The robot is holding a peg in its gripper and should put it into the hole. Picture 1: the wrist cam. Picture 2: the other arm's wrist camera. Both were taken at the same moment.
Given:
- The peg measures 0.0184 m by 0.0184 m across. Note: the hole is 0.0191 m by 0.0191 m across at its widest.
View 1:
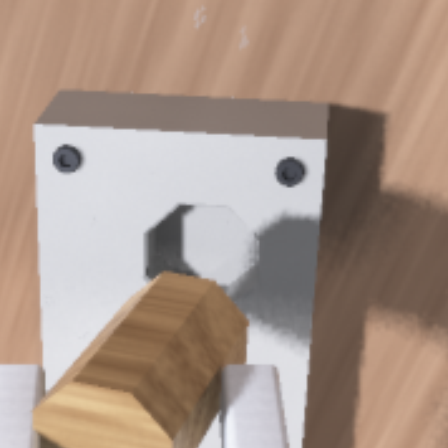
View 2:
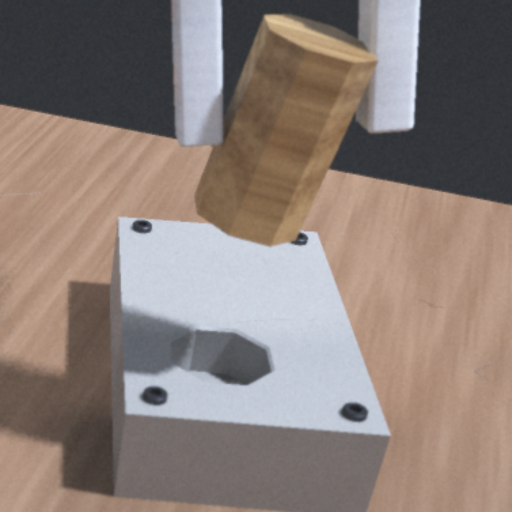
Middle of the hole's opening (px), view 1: (201, 260)
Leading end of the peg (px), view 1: (186, 332)
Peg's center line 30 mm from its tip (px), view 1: (111, 436)
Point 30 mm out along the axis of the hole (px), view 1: (179, 343)
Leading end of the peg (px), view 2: (244, 217)
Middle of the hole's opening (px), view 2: (220, 354)
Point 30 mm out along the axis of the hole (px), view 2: (247, 217)
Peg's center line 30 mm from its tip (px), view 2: (311, 59)
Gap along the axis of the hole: 31 mm
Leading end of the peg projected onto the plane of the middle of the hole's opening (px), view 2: (216, 360)
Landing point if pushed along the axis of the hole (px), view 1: (208, 247)
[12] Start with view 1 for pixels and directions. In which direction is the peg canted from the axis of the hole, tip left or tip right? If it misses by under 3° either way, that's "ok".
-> Right
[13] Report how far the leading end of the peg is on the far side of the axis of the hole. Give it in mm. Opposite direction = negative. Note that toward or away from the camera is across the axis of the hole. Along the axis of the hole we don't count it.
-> -3
